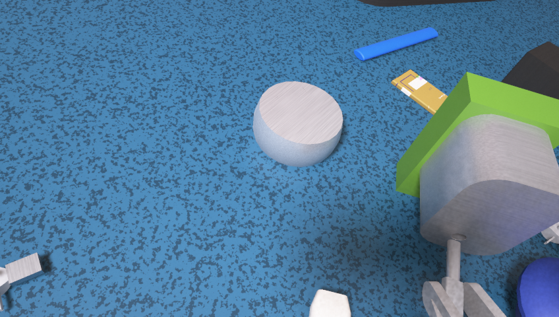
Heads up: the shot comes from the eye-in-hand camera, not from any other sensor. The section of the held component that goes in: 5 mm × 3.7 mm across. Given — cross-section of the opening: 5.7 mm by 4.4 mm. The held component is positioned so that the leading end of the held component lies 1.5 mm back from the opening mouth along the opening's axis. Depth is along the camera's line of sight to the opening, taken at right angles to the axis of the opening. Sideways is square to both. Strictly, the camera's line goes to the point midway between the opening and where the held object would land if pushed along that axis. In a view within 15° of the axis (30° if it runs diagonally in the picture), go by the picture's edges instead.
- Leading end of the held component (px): (453, 242)
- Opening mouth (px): (458, 236)
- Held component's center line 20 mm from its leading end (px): (452, 290)
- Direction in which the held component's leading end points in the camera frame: [0.31, -0.77, 0.57]
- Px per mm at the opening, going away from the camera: 1.3
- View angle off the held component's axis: 61.7 degrees
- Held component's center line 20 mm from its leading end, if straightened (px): (457, 291)
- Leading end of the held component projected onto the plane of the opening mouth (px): (453, 238)
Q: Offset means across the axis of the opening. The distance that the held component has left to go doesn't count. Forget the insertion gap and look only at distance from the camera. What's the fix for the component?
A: Move it toward the camera.
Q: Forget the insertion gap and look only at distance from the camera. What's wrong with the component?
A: Too far from the camera.
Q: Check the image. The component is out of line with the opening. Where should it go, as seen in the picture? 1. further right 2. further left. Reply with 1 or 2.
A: 1
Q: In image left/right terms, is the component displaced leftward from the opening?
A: Yes
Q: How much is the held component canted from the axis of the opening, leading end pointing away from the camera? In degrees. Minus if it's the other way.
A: -0.5
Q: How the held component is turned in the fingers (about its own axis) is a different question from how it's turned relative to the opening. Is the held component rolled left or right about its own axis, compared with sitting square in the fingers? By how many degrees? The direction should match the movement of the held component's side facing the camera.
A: Hard to tell from this view: somewhere between 15.0 degrees left and 19.0 degrees right. A closer look or another angle would help.
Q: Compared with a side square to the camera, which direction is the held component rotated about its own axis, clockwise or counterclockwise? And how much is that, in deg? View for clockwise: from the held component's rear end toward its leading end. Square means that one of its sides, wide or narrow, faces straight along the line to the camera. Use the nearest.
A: Unclear from this view: probably between 57.0 degrees clockwise and 23.0 degrees clockwise. A closer look or another angle would help.
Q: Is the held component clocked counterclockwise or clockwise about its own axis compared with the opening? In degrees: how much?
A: Hard to tell from this view: somewhere between 10.0 degrees clockwise and 24.0 degrees counterclockwise. A closer look or another angle would help.
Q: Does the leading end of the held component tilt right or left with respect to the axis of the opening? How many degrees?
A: Right, 5.0 degrees
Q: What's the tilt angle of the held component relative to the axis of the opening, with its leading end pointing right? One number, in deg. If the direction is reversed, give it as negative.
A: +5.0
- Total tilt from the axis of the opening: 5.0 degrees
